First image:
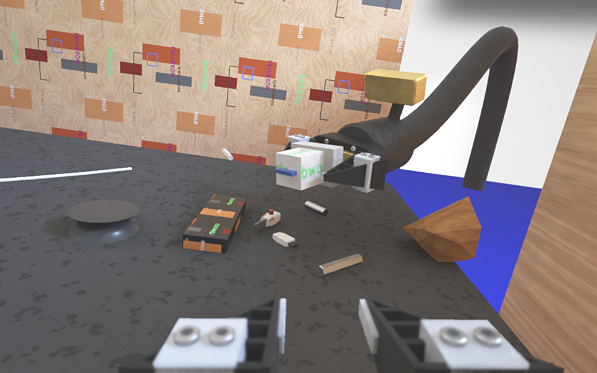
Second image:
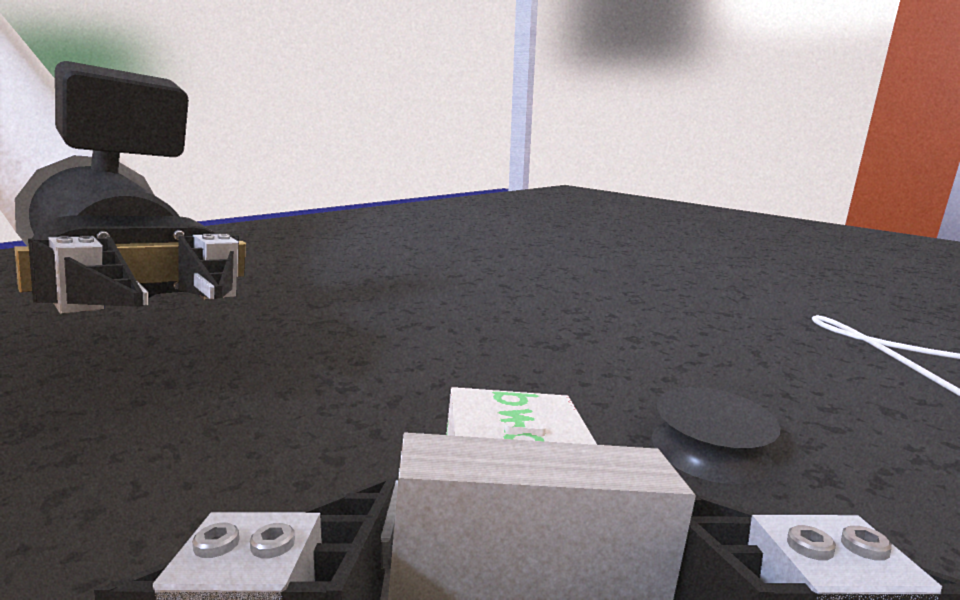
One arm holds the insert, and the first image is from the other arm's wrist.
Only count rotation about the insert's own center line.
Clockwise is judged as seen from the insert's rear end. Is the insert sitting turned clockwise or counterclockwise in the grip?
Clockwise
